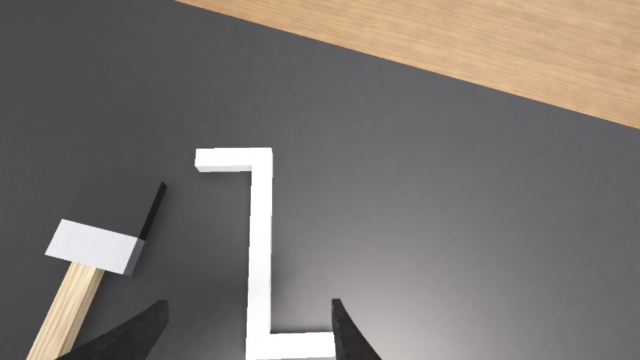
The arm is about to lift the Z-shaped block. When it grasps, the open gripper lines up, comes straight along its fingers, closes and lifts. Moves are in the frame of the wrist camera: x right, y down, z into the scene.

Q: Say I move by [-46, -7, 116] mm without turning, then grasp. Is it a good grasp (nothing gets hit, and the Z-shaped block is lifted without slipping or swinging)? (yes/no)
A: no
